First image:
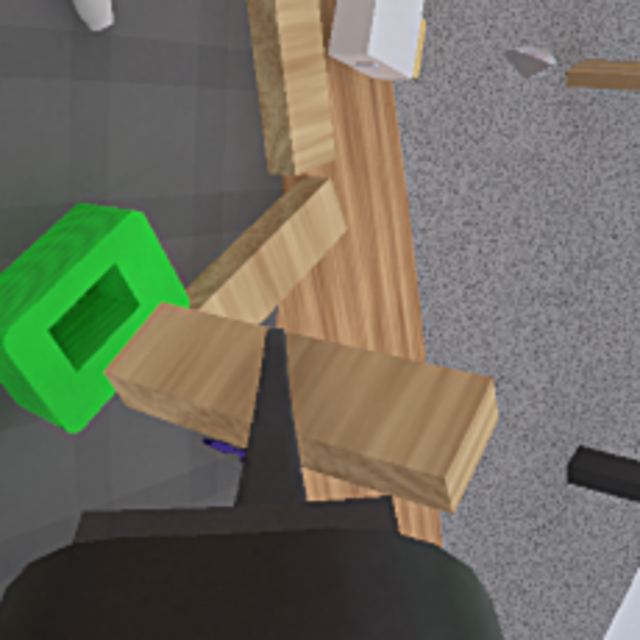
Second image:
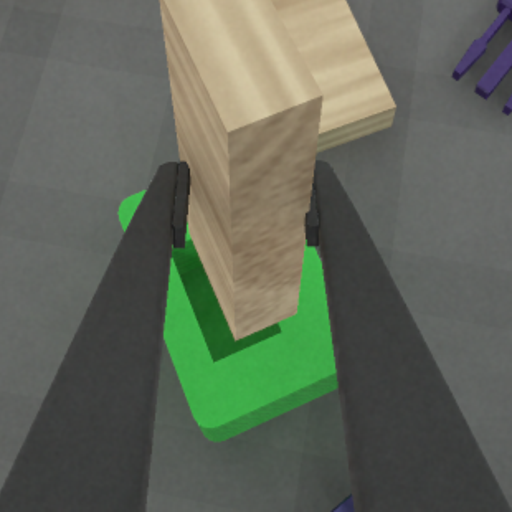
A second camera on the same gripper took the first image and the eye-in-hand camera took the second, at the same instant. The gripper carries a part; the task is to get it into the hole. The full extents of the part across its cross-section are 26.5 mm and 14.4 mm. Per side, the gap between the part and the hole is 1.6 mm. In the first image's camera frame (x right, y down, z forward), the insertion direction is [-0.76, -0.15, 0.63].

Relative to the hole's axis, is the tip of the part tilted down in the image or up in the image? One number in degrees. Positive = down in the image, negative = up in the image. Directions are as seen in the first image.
+2
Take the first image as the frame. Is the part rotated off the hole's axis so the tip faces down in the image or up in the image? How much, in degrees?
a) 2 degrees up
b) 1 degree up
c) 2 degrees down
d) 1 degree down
c
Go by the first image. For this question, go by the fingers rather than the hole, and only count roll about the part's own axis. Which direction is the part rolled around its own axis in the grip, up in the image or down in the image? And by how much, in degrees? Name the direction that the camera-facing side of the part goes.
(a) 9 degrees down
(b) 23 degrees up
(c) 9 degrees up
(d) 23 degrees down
d
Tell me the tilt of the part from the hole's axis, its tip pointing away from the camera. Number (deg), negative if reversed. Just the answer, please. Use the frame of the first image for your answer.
-5
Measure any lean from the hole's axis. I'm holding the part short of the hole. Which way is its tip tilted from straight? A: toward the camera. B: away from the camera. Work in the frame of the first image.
A
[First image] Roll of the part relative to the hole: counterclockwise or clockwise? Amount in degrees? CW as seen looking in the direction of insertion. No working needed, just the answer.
1 degree counterclockwise
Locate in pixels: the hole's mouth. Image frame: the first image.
(95, 317)
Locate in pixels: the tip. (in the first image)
(143, 353)
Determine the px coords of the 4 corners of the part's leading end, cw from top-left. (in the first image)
(161, 302), (180, 337), (126, 406), (103, 371)
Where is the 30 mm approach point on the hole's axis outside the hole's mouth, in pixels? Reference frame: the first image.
(162, 339)
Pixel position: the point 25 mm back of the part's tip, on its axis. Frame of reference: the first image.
(213, 374)
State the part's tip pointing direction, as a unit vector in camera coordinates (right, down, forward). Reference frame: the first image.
[-0.82, -0.14, 0.55]
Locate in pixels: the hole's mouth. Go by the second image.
(224, 289)
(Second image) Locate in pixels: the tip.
(241, 272)
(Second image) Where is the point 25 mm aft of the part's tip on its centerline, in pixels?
(240, 228)
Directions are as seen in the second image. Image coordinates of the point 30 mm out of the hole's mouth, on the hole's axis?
(217, 255)
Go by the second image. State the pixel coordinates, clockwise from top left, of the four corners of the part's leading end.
(189, 233), (247, 209), (296, 313), (235, 340)
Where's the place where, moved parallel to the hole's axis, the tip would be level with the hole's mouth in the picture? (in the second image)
(245, 297)
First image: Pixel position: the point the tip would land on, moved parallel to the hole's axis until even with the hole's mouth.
(93, 335)
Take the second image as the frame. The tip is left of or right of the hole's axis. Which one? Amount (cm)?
0.51 cm right
